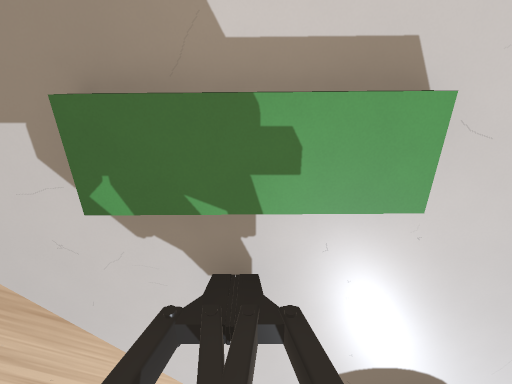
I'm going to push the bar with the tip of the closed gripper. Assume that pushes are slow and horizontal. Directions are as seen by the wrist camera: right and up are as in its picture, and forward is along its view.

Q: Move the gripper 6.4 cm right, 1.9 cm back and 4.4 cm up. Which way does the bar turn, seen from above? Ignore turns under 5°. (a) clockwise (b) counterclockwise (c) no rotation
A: b

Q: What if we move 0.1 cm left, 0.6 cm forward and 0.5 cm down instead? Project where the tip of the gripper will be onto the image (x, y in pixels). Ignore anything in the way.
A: [234, 288]
